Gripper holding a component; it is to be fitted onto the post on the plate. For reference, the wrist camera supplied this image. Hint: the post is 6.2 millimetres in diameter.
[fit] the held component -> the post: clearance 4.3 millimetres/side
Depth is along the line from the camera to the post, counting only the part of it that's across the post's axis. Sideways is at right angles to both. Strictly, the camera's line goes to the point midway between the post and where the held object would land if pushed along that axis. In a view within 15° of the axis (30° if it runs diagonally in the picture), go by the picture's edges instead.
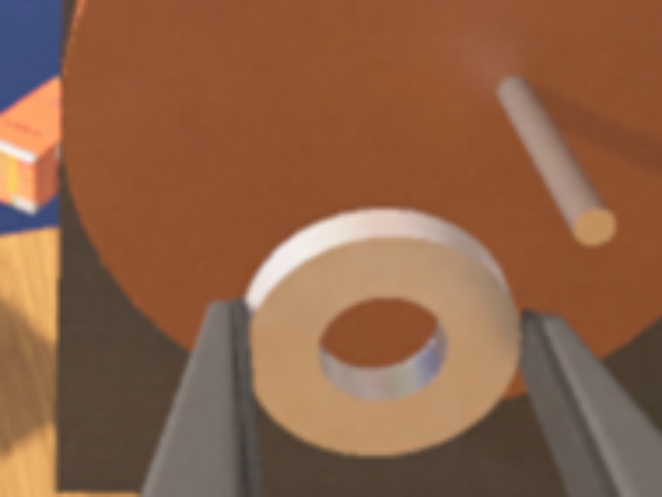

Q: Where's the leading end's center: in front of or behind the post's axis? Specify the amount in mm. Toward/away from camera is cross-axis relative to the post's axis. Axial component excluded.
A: In front, 26 mm
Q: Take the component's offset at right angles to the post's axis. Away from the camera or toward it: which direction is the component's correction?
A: Away from the camera.
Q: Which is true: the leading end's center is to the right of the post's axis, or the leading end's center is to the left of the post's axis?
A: Left
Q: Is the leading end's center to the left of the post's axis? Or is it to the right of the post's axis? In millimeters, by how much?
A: Left, 31 mm
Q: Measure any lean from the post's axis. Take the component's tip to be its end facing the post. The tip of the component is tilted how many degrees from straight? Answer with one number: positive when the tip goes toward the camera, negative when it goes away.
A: +3°
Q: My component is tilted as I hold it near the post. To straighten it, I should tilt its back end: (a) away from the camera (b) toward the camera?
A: b
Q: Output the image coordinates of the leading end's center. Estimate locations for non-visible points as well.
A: (375,319)
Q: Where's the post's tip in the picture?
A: (594,226)
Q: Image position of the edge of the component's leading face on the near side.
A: (327,218)
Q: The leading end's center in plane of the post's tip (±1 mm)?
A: No
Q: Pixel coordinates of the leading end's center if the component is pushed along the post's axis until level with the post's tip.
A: (337,160)
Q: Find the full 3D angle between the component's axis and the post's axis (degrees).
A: 3°
